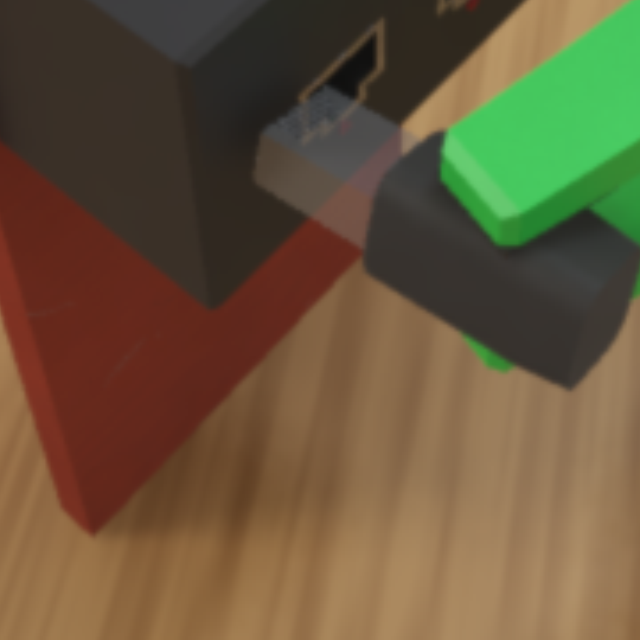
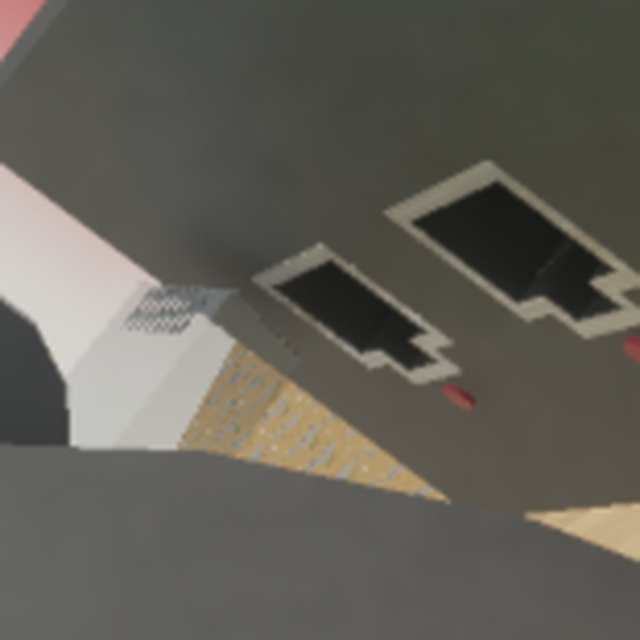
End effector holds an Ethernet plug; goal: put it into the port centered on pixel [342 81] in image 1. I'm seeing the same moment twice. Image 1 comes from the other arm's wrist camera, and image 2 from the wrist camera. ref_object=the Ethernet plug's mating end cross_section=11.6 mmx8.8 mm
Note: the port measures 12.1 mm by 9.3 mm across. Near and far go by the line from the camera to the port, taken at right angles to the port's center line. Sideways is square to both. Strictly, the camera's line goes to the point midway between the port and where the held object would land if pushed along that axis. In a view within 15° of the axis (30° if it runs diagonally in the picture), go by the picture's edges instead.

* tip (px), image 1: (289, 132)
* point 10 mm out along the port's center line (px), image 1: (411, 128)
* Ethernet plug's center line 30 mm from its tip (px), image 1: (526, 271)
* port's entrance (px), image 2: (347, 308)
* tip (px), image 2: (219, 317)
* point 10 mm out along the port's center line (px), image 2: (254, 444)
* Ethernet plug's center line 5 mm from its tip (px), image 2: (173, 377)
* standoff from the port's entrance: 2.2 mm
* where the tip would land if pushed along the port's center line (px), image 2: (238, 290)
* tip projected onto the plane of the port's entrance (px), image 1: (274, 121)

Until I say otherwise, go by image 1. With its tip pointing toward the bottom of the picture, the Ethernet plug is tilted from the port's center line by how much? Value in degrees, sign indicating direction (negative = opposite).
4.5

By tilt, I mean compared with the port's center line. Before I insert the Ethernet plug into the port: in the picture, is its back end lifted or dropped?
Lifted

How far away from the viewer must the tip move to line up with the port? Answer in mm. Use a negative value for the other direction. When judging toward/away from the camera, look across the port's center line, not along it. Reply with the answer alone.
9.1

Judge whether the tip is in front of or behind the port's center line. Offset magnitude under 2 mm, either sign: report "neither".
in front

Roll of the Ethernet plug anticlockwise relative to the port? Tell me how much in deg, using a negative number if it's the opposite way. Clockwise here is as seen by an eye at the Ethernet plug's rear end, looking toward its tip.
-18.6

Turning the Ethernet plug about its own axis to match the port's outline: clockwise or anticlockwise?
anticlockwise

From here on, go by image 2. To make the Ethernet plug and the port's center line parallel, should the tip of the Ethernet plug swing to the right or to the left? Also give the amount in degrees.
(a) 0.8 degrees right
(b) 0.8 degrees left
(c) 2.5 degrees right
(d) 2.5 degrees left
d
